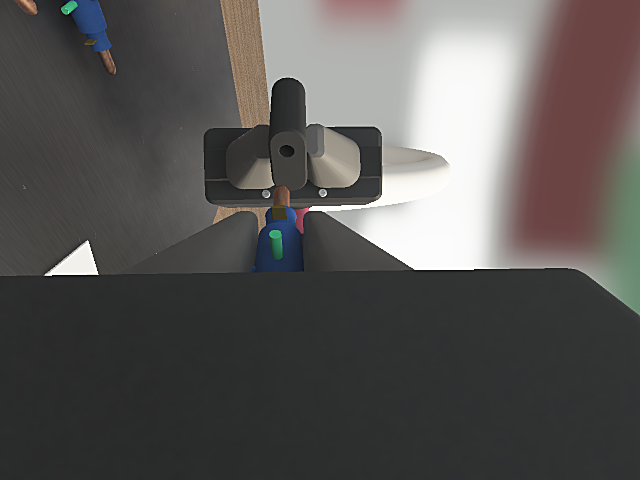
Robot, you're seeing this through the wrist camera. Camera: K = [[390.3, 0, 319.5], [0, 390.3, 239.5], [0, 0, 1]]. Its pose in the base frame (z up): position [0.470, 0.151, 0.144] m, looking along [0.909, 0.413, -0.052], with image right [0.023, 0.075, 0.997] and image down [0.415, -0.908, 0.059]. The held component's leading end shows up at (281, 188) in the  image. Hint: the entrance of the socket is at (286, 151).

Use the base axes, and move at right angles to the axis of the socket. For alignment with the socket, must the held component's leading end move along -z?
no
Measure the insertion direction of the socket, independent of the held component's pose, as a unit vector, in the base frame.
[0.23, 0.97, -0.12]
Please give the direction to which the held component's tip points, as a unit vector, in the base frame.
[0.32, 0.94, -0.13]
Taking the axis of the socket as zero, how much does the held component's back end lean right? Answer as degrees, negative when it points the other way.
0
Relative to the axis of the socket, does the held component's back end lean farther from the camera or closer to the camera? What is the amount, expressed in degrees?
closer, 6°
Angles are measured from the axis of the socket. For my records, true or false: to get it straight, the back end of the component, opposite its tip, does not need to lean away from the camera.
False
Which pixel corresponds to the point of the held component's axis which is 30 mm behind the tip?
(279, 250)
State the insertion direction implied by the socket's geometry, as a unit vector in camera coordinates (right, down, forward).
[-0.04, -0.79, 0.61]
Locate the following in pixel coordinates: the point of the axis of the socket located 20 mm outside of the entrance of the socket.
(285, 187)
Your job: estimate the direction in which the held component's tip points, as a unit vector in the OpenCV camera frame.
[-0.05, -0.73, 0.69]
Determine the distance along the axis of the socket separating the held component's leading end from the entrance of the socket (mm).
21.4 mm
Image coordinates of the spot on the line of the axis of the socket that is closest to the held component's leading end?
(285, 189)
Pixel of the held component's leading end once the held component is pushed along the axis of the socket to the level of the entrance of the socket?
(282, 150)
